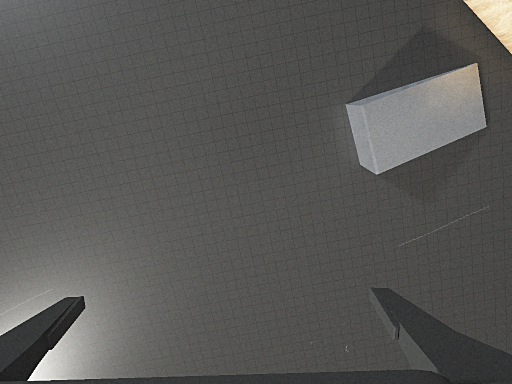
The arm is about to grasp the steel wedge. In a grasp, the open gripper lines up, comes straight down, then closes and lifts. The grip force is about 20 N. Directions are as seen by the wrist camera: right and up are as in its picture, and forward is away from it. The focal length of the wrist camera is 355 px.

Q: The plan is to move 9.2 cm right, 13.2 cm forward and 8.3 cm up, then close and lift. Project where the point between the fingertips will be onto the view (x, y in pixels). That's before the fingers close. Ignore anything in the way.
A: (375, 121)

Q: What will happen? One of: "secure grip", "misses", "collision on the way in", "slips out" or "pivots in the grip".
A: slips out
